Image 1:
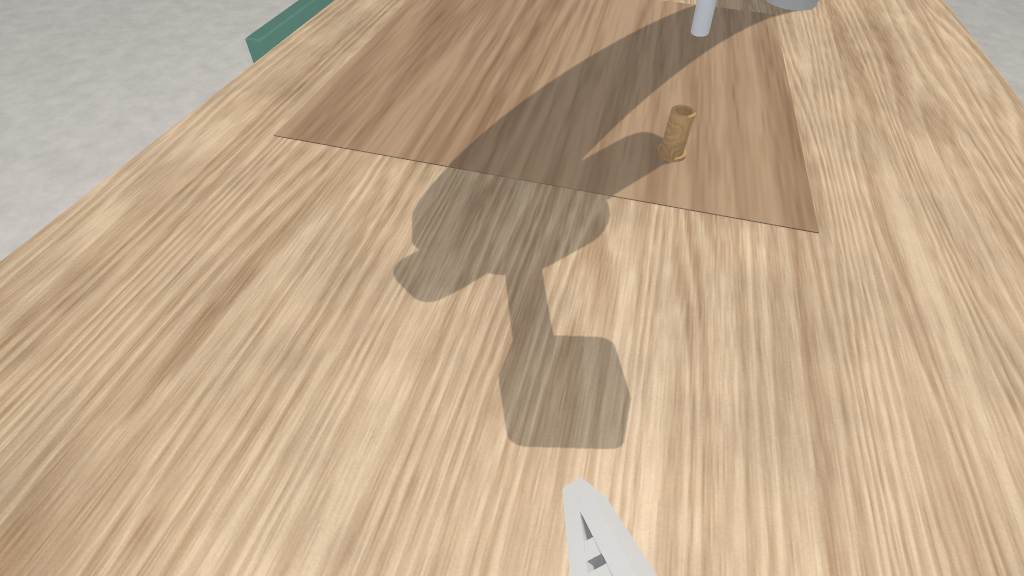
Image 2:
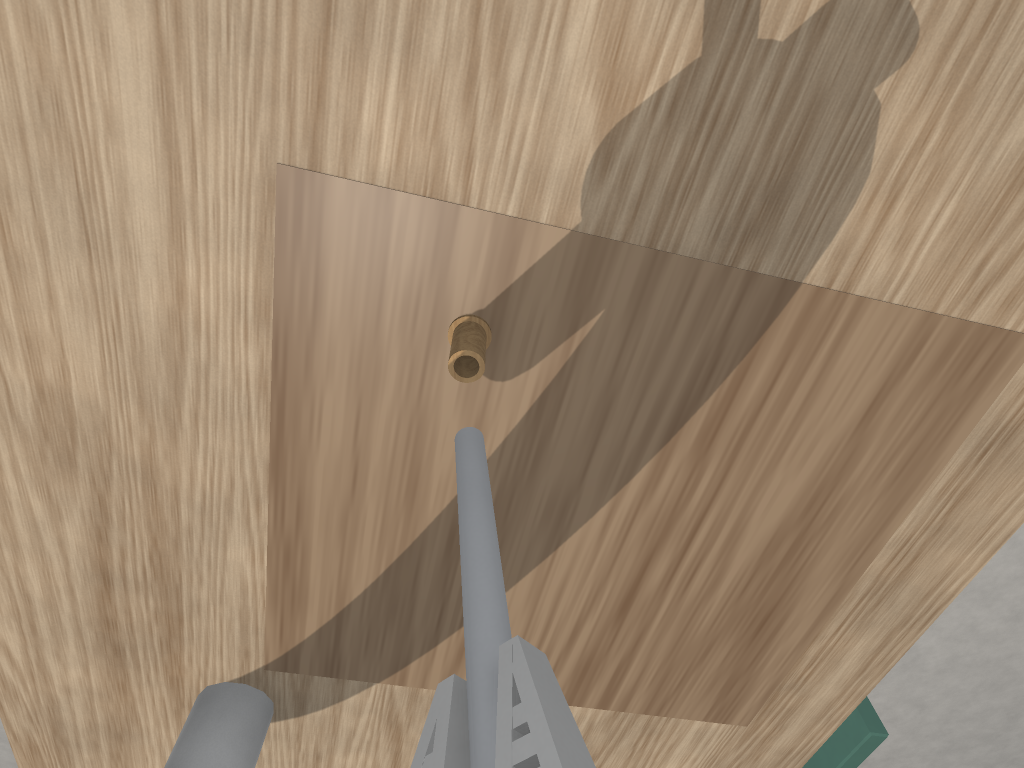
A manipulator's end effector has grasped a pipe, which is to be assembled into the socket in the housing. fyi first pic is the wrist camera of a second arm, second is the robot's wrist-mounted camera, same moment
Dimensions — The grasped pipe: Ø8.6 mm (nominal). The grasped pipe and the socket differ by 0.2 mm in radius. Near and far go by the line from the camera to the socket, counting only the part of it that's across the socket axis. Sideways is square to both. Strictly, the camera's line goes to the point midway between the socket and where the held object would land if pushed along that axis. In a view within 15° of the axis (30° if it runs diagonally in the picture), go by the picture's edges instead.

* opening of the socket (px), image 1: [683, 111]
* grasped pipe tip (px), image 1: [699, 32]
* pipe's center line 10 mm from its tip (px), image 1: [704, 11]
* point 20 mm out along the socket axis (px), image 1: [694, 75]
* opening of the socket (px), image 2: [466, 366]
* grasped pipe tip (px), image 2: [469, 439]
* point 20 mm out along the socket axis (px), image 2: [463, 396]
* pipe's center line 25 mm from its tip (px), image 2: [473, 488]
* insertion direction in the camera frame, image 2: [-0.02, -0.50, 0.87]
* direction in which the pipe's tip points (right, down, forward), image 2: [-0.11, -0.42, 0.90]
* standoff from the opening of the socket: 40 mm
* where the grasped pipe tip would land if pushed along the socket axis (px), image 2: [474, 373]
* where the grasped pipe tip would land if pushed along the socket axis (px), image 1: [677, 108]
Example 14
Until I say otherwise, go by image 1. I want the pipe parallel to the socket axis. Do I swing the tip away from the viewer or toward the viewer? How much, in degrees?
7° toward
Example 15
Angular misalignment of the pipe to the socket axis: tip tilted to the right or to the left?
right
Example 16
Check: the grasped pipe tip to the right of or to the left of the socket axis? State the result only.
left
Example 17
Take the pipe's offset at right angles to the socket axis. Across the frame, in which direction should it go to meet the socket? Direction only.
right
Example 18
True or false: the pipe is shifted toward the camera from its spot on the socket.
False
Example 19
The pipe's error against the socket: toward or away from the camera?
Away
